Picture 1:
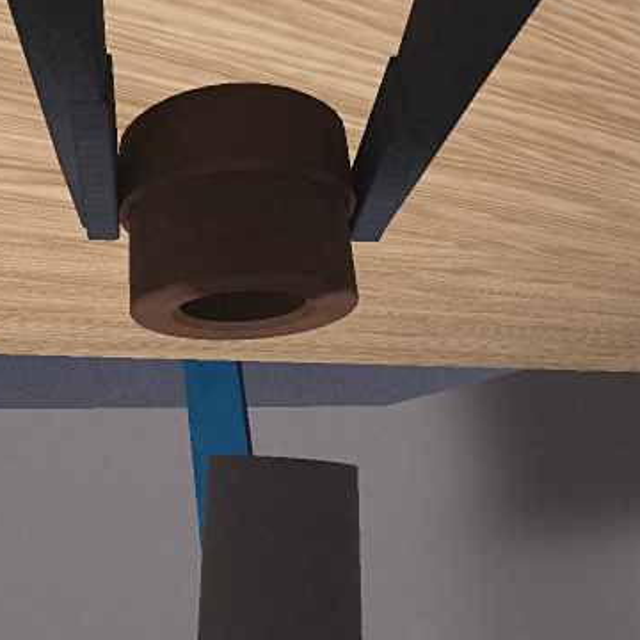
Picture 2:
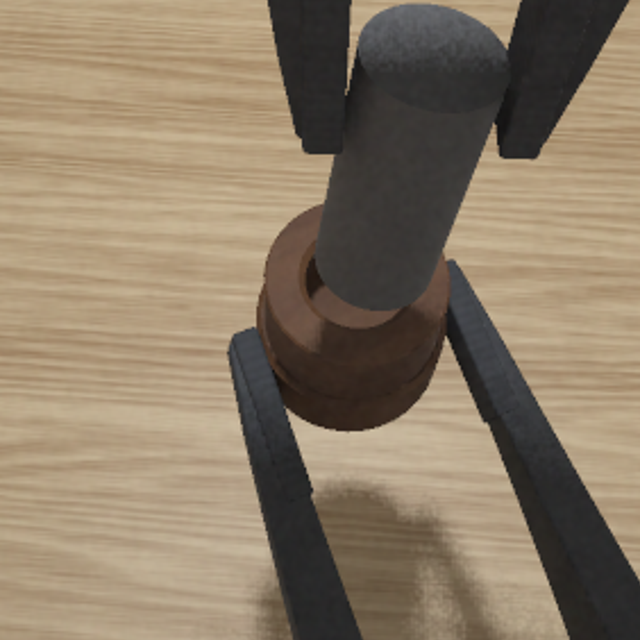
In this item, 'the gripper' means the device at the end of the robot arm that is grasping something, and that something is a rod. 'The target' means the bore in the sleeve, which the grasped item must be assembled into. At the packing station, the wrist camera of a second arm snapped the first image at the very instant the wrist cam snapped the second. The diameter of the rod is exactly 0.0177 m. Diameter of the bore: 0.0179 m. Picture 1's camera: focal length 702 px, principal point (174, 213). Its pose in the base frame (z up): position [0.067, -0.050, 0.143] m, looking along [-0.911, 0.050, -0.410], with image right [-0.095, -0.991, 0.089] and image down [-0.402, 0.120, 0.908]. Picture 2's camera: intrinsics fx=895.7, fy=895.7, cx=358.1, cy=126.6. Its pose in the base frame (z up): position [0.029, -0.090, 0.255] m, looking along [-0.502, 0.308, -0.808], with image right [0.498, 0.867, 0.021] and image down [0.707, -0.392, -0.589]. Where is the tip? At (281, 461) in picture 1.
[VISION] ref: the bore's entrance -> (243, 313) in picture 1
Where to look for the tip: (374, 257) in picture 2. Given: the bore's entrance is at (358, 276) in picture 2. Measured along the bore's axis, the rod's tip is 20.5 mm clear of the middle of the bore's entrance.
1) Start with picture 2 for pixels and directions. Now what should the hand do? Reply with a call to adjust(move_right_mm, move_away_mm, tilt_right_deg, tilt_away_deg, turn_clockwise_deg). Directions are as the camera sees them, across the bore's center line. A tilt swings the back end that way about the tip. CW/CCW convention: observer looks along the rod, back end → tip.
adjust(-2.1, 7.7, -4, -5, 0)
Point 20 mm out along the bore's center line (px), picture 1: (253, 463)
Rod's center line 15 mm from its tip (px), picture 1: (279, 604)
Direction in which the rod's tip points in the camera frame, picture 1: [0.07, -0.92, 0.38]
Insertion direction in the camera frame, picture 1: [-0.03, -0.91, 0.41]
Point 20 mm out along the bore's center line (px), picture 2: (367, 213)
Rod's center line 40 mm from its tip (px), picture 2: (432, 64)
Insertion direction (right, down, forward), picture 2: [-0.08, 0.61, 0.79]
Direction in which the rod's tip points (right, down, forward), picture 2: [-0.15, 0.66, 0.74]
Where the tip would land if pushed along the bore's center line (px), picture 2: (363, 319)
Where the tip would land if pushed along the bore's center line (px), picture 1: (266, 296)
